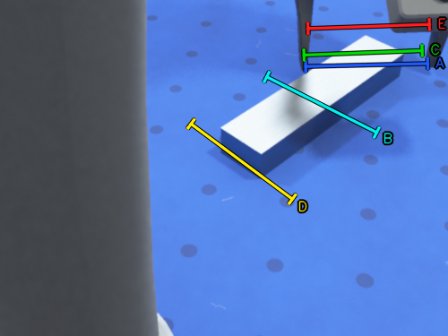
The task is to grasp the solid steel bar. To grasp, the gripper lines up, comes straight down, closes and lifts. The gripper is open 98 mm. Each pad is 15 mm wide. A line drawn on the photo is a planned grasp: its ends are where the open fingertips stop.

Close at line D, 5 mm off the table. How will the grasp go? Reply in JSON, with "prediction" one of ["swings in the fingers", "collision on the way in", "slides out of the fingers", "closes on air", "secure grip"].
{"prediction": "swings in the fingers"}
